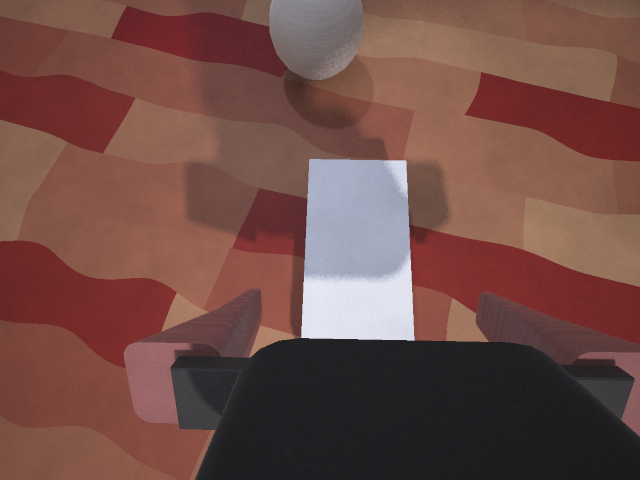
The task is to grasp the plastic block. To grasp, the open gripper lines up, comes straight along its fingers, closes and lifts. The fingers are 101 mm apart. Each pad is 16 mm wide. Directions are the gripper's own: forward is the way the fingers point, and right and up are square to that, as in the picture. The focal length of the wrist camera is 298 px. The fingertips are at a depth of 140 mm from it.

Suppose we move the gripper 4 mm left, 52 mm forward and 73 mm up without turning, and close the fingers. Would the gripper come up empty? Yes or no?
Yes
